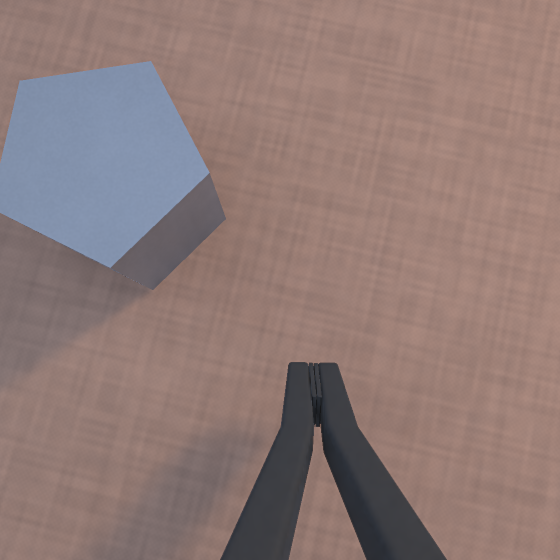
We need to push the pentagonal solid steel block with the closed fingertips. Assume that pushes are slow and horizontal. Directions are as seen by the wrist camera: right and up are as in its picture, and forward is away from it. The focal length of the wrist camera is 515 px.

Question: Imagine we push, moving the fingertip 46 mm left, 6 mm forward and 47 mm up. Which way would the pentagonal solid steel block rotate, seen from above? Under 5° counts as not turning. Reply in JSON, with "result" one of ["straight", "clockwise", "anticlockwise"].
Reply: {"result": "straight"}
